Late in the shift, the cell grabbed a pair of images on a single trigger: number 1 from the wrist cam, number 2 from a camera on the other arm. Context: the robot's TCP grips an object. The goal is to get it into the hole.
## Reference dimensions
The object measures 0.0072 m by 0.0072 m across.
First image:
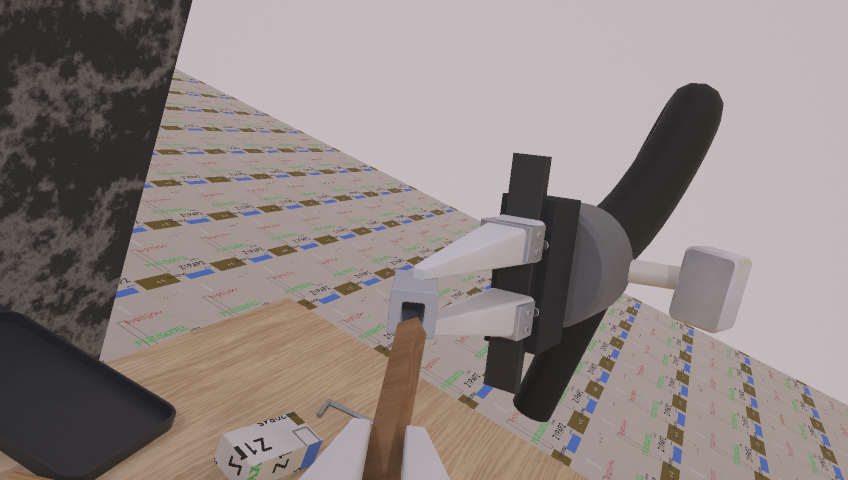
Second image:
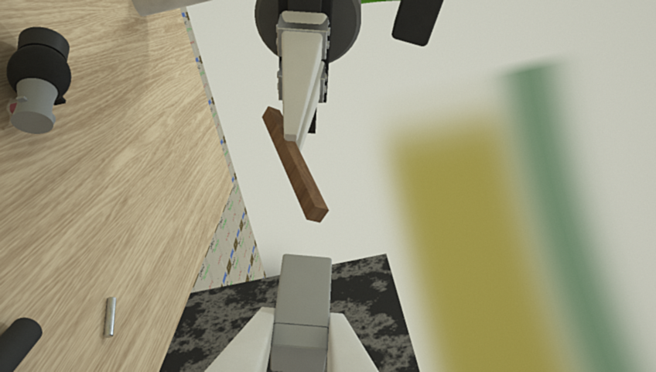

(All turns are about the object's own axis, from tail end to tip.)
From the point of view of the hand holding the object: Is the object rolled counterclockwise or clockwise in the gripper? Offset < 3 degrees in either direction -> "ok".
Counterclockwise
